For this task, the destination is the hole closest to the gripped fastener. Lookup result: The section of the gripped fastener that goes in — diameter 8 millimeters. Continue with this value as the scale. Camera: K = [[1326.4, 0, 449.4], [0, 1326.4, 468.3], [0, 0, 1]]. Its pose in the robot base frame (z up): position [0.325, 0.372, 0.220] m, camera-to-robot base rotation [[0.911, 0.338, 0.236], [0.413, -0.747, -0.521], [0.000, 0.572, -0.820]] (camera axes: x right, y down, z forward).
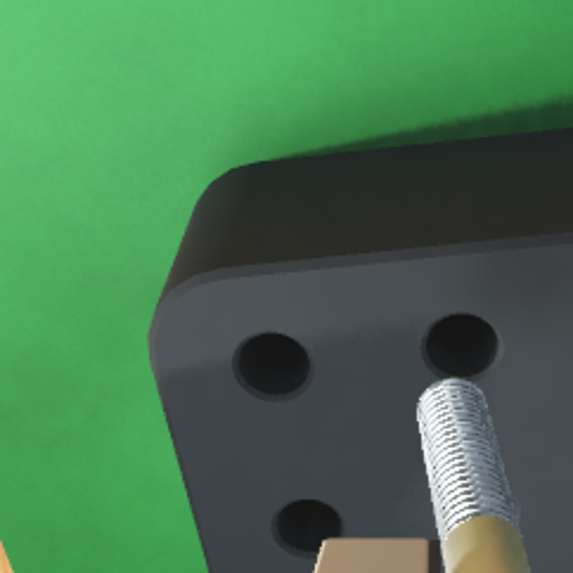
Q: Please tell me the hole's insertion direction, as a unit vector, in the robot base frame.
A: [0.00, 0.00, -1.00]

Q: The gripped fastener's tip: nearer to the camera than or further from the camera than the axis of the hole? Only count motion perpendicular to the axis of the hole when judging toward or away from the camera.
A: nearer

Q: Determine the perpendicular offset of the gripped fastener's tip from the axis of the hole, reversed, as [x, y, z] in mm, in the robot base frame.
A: [2.5, -2.1, 0.0]

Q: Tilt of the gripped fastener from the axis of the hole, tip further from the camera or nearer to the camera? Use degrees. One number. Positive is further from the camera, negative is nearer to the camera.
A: 2

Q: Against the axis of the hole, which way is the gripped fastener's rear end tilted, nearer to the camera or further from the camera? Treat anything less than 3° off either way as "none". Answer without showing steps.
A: none

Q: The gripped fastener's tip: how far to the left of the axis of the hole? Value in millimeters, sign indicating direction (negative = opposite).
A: 1

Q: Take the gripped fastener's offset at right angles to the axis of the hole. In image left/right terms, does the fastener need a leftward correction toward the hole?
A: No

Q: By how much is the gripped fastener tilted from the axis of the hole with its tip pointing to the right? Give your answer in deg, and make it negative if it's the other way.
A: -6
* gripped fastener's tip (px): [451, 406]
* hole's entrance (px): [462, 348]
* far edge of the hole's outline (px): [462, 379]
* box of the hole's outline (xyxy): [426, 316, 498, 379]
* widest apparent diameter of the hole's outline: 73 px
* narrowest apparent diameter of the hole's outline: 63 px
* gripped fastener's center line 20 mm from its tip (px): [473, 507]
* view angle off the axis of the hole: 30°
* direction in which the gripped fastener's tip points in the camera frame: [-0.11, -0.54, 0.83]
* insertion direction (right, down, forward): [0.00, -0.57, 0.82]
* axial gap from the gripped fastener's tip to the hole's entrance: 18 mm
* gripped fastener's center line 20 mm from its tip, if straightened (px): [451, 513]
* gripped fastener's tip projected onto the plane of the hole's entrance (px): [451, 327]
